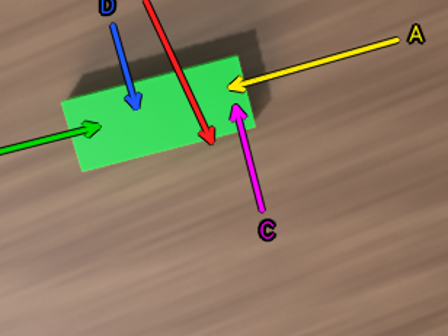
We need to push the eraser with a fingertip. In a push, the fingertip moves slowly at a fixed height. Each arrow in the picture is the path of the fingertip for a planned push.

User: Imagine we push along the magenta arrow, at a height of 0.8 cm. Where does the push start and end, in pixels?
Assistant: From (262, 210) to (235, 106)

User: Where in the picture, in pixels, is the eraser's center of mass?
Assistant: (160, 112)

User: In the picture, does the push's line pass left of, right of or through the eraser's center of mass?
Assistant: Right of it

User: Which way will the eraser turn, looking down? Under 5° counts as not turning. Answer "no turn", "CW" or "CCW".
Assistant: CCW
